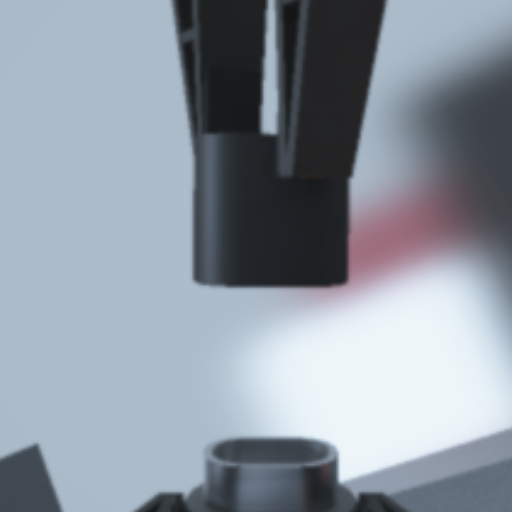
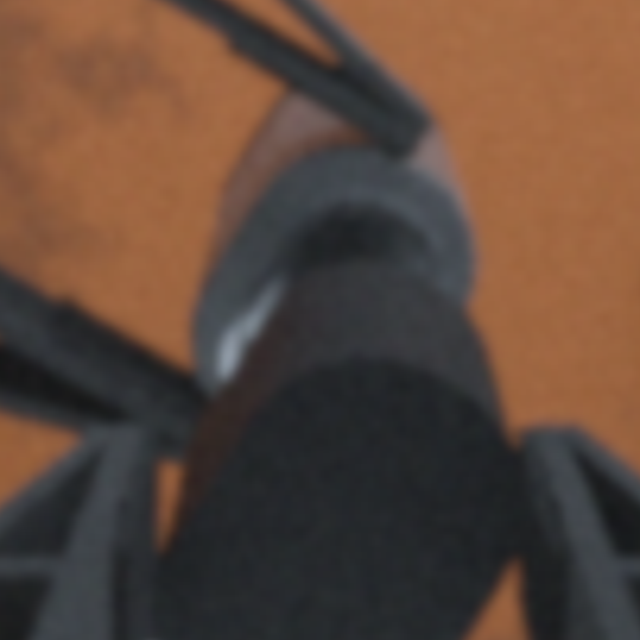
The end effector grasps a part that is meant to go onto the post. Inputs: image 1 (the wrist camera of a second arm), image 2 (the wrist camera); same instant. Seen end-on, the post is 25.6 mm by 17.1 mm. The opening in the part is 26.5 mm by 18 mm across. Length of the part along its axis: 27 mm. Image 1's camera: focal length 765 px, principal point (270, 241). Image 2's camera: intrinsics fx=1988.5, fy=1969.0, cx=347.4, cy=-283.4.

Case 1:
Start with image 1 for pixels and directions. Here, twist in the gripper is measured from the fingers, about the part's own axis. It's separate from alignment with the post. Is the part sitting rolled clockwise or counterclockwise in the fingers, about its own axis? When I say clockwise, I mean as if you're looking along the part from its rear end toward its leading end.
clockwise
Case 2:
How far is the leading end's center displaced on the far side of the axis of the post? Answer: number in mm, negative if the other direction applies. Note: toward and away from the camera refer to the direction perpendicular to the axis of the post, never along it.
0.2
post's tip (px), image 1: (271, 450)
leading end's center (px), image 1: (270, 281)
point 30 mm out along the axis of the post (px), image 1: (271, 294)
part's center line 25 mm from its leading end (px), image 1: (272, 148)
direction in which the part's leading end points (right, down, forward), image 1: [-0.01, 1.00, 0.06]
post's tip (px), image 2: (334, 326)
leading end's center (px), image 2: (338, 433)
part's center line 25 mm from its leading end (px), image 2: (338, 552)
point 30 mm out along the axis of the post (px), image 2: (336, 423)
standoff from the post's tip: 32.5 mm
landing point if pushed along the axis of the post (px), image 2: (336, 326)
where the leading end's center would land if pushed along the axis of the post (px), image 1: (270, 450)
